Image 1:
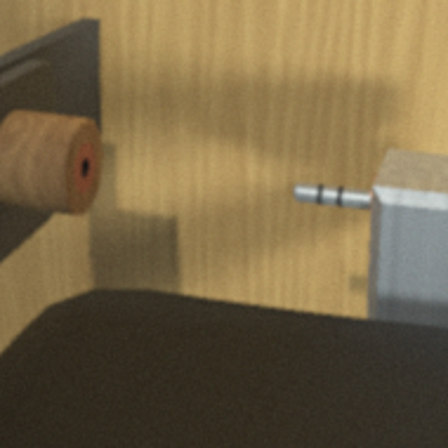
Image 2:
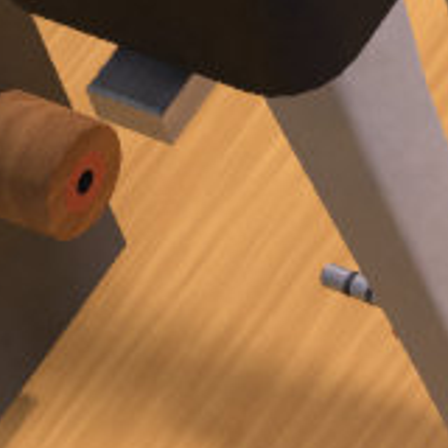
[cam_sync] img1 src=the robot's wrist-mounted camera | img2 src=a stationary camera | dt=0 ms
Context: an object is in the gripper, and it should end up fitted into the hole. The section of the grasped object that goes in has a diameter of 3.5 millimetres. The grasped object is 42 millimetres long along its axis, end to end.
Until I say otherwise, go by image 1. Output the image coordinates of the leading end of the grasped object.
(294, 191)

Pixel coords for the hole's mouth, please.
(84, 167)

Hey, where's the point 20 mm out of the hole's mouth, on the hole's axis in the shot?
(186, 181)

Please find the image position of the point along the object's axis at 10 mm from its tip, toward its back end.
(351, 197)

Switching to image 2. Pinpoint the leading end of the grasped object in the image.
(324, 273)

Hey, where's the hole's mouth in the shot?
(84, 182)

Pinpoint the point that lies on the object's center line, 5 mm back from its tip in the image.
(355, 285)

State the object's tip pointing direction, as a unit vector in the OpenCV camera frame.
[-0.90, -0.29, 0.33]

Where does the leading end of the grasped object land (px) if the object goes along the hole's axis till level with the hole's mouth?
(87, 182)

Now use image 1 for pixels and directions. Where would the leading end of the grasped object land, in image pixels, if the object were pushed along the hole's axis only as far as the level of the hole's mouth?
(86, 165)

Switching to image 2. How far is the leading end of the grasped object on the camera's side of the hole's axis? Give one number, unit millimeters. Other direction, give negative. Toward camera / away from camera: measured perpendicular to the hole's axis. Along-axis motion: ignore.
-0.6

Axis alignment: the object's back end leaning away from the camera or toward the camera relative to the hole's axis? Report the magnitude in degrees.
0.0°

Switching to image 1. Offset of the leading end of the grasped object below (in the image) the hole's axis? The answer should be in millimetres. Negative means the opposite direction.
-0.5
